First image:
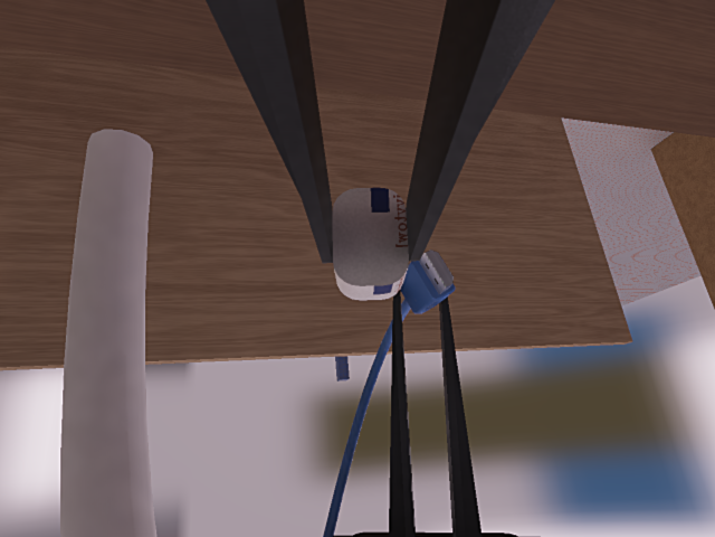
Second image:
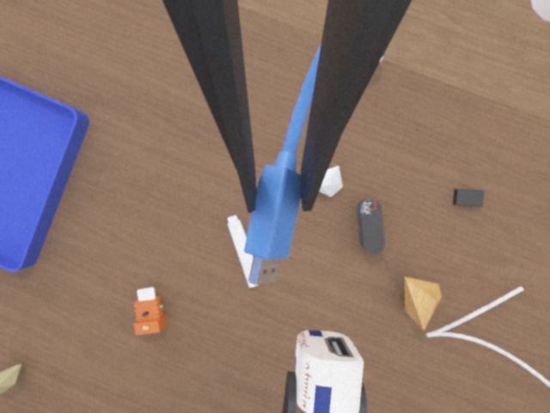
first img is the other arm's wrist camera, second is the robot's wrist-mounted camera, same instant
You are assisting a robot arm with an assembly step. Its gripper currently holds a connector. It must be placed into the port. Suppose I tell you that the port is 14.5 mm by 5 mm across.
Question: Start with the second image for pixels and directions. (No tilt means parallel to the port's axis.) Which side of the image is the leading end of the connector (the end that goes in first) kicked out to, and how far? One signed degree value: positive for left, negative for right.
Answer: 7°
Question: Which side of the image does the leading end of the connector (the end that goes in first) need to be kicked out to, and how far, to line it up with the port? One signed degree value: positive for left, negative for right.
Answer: -7°
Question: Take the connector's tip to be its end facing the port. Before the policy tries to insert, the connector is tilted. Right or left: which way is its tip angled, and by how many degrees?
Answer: Left, 7 degrees
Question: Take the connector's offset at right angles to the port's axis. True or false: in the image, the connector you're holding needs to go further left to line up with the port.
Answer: False
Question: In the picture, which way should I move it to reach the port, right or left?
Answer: right
